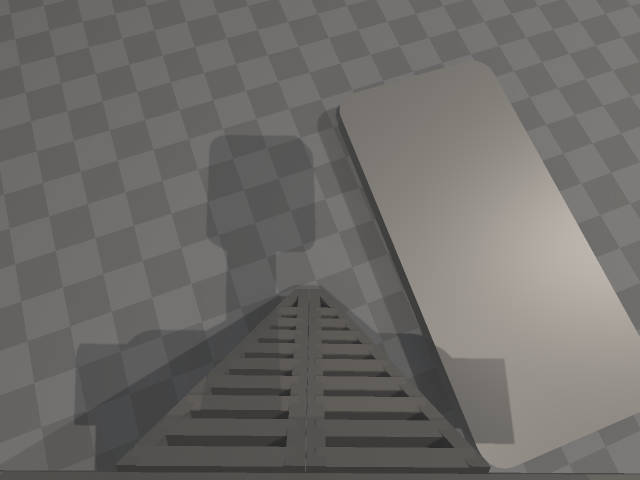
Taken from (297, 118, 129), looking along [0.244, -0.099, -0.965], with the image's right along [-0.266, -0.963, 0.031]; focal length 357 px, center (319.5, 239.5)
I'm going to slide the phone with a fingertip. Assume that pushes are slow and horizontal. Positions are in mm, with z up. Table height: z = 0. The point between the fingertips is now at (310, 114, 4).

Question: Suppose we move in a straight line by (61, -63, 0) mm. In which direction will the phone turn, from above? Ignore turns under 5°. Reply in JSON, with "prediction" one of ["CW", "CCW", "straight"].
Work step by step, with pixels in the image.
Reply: The push goes from (309, 296) to (420, 110).
In the image, it goes mostly up.
The center of mass is at (481, 236).
The push's line passes left of the center of mass.
Pushing up, left of the center of mass, turns it clockwise.
Answer: {"prediction": "CW"}

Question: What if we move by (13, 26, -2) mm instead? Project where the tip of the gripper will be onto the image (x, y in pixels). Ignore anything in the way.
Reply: (227, 279)
